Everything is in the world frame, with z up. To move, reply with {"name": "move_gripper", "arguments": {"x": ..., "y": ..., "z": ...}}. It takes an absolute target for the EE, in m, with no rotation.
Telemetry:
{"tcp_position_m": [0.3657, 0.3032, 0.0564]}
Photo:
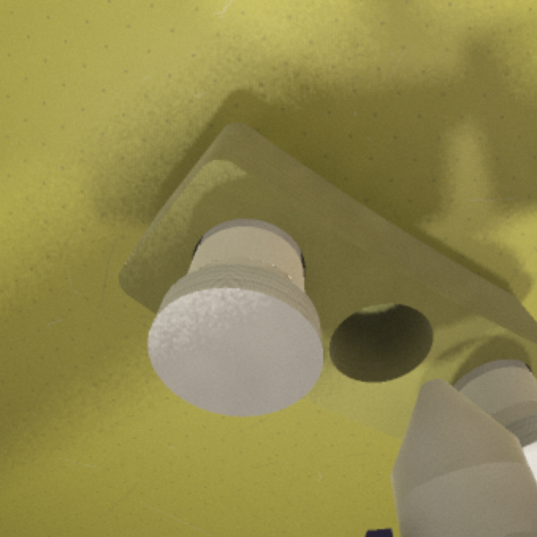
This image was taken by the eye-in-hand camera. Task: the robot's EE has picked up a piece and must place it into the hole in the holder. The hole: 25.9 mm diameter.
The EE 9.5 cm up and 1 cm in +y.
{"name": "move_gripper", "arguments": {"x": 0.3657, "y": 0.3132, "z": 0.1514}}
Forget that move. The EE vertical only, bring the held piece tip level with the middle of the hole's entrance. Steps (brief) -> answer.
Now at [0.3657, 0.3032, 0.0564]
Move by [0.0000, 0.0000, -0.0186]
x: 0.3657 + 0.0000 = 0.3657
y: 0.3032 + 0.0000 = 0.3032
z: 0.0564 - 0.0186 = 0.0378
So: {"name": "move_gripper", "arguments": {"x": 0.3657, "y": 0.3032, "z": 0.0378}}
